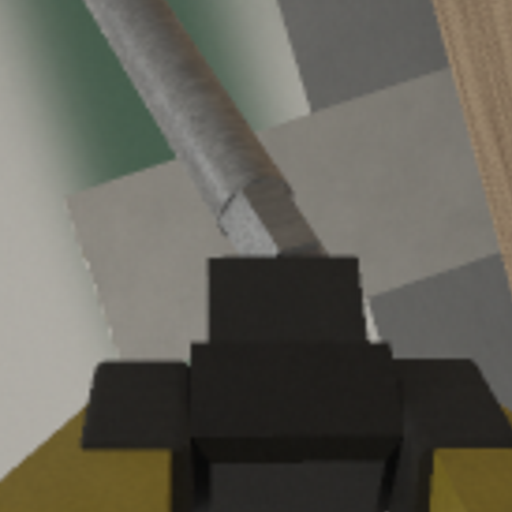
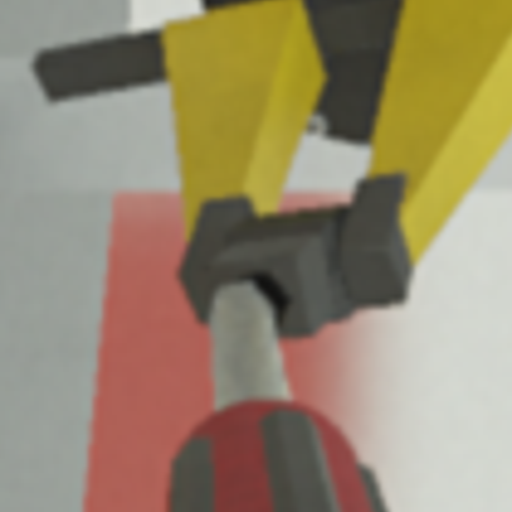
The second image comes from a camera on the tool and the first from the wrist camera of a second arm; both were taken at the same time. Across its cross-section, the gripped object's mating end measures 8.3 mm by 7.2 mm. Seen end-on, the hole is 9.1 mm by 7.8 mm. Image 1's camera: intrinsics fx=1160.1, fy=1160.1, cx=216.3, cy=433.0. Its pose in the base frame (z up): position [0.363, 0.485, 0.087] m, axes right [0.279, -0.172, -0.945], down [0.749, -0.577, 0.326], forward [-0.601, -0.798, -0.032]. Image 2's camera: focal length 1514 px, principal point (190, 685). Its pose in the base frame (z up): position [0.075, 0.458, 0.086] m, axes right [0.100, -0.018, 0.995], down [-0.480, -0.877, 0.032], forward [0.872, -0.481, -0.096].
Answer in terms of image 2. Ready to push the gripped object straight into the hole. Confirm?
No. Tilt the gripped object's back end 21° left and 6° toward the bottom of the picture, pivoting on its tip. Shift the gripped object 2 mm right. Then slide it straight in.
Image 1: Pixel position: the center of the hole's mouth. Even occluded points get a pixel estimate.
(279, 301)
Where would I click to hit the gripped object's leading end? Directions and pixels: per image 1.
(297, 276)
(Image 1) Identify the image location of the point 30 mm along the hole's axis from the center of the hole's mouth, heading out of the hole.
(266, 111)
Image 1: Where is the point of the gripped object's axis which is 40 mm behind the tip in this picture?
(153, 47)
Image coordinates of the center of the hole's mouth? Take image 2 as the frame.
(260, 301)
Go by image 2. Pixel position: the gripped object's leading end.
(239, 309)
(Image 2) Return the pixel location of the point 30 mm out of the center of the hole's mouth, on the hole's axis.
(184, 371)
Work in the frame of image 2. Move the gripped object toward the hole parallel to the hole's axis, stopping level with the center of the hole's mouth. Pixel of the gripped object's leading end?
(247, 302)
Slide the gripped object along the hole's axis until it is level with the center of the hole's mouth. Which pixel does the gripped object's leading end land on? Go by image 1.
(300, 301)
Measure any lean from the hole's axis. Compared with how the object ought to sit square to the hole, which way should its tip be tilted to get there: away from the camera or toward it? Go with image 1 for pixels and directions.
Toward it
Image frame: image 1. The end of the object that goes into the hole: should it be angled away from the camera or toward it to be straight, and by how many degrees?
Toward the camera, 4°
